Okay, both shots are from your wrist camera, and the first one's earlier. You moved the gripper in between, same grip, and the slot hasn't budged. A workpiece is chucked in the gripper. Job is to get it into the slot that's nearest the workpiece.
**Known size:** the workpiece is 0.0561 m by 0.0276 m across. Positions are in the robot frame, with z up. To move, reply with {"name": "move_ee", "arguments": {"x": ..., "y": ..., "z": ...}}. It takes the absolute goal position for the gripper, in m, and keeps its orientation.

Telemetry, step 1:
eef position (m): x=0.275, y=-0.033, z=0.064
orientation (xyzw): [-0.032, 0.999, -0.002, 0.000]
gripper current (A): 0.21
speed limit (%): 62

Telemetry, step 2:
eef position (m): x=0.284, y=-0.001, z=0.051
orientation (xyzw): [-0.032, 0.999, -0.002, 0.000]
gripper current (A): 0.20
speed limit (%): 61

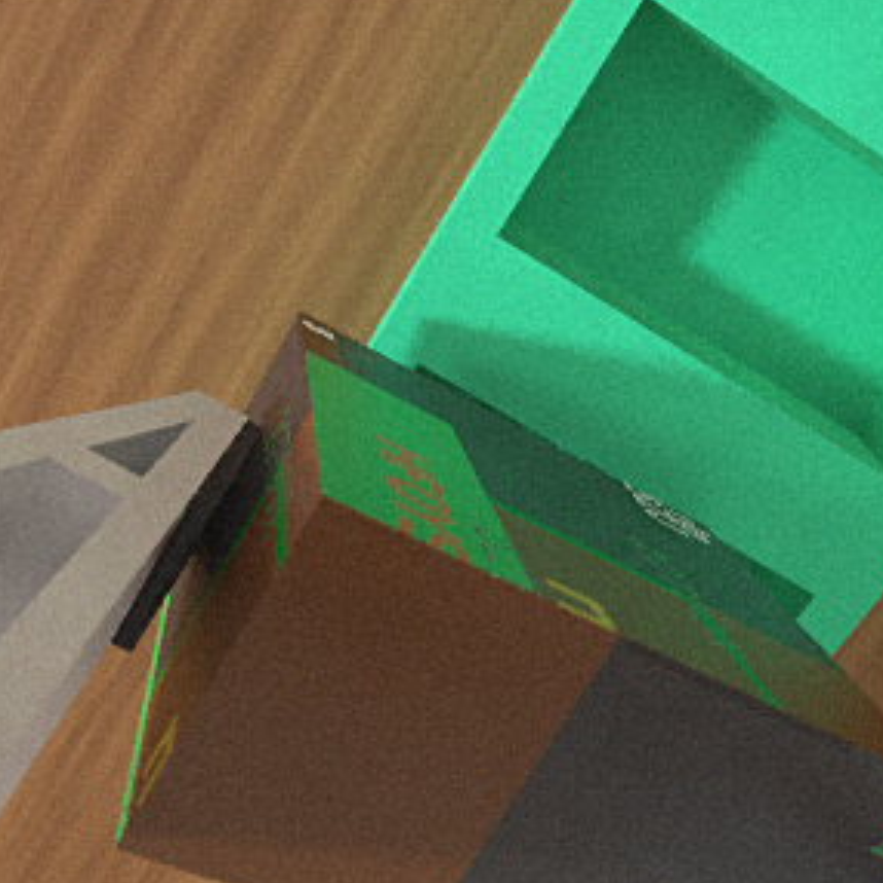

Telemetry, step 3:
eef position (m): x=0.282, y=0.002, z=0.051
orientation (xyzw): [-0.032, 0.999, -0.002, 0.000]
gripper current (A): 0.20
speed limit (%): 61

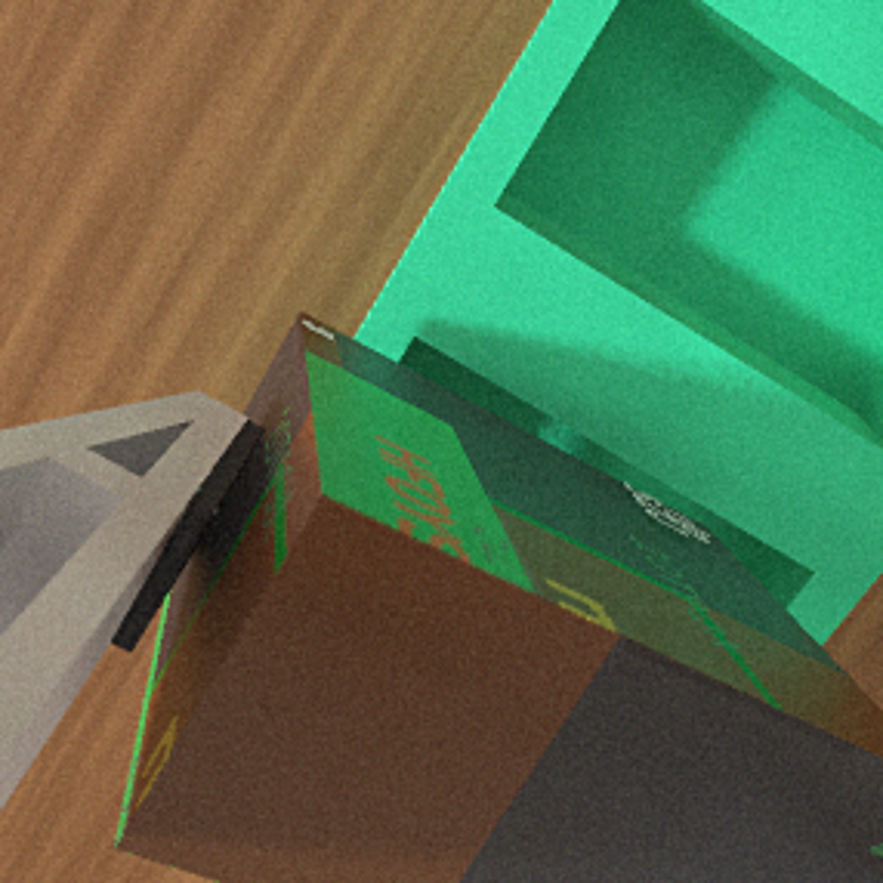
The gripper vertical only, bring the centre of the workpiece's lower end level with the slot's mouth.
{"name": "move_ee", "arguments": {"x": 0.282, "y": 0.002, "z": 0.045}}
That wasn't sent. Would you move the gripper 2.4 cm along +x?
{"name": "move_ee", "arguments": {"x": 0.306, "y": 0.002, "z": 0.051}}
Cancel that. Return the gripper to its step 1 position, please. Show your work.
Now at x=0.282, y=0.002, z=0.051
Move by x=-0.007, y=-0.035, z=0.013
x: 0.282 - 0.007 = 0.275
y: 0.002 - 0.035 = -0.033
z: 0.051 + 0.013 = 0.064
=> {"name": "move_ee", "arguments": {"x": 0.275, "y": -0.033, "z": 0.064}}
